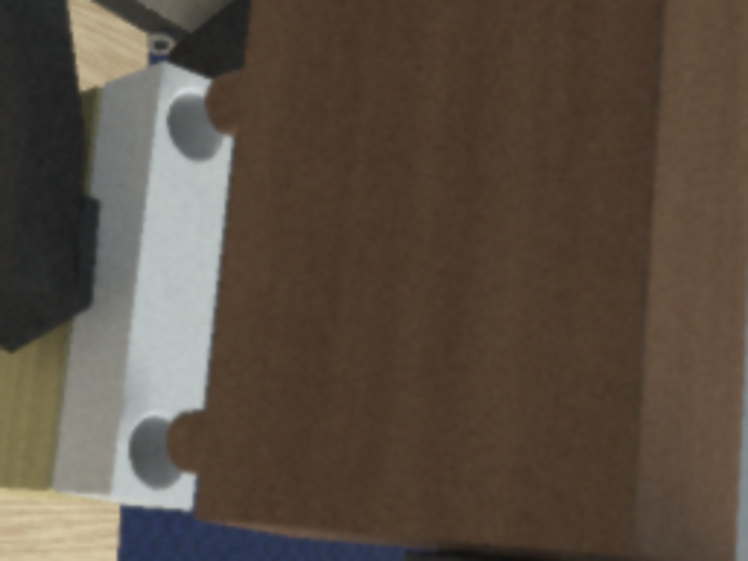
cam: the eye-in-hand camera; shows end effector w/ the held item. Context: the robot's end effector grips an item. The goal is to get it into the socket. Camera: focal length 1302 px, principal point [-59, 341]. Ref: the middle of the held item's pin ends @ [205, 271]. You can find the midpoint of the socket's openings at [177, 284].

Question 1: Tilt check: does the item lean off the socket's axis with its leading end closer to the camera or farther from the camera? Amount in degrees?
0°

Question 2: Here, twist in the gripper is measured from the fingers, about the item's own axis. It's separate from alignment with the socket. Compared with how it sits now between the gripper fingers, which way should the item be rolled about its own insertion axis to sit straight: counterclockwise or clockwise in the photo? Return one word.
counterclockwise

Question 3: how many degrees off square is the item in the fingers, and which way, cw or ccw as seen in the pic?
7° cw

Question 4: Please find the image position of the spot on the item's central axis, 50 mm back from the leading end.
[645, 204]

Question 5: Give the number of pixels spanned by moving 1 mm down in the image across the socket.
8.7

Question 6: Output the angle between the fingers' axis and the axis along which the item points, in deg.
6°

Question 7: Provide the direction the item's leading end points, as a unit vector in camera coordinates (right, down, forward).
[-0.52, 0.06, 0.85]

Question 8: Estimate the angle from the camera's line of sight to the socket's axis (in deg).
42°

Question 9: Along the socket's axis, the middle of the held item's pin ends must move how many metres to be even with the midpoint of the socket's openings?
0.0048 m

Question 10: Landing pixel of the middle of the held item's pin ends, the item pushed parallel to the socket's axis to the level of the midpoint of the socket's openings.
[176, 275]

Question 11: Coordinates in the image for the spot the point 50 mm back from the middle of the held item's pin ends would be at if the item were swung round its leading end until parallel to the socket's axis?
[645, 204]

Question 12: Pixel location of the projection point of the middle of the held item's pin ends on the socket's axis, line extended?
[206, 280]
